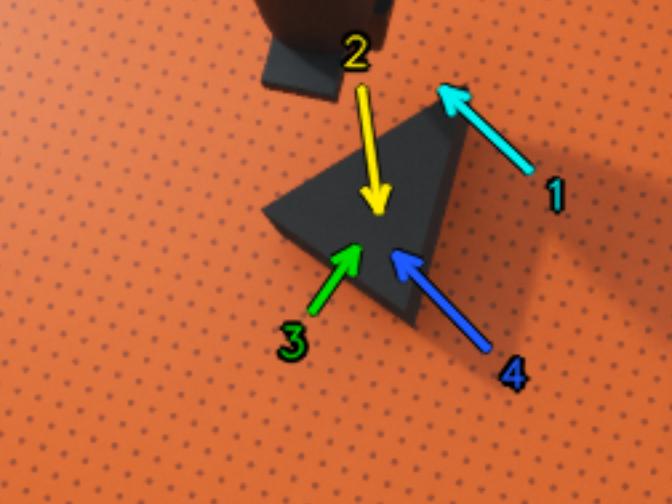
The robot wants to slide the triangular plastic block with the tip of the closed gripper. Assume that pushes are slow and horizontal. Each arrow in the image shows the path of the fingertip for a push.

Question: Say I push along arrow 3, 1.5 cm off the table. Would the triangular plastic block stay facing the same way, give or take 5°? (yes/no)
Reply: yes
